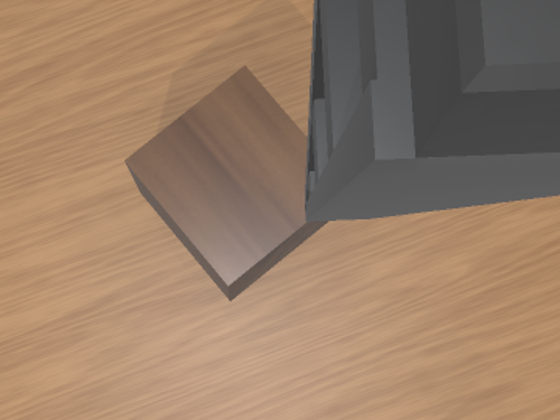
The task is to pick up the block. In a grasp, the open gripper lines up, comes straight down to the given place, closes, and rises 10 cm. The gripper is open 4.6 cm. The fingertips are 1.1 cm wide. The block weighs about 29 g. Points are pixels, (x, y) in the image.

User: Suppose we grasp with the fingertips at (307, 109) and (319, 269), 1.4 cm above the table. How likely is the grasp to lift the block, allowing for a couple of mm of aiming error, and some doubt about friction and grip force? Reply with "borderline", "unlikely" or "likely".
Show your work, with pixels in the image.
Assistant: Way in: clear.
The fingers overlap it by 1.4 cm from their tips.
They meet a corner or a slope.
That's too steep for friction to hold.
Answer: unlikely
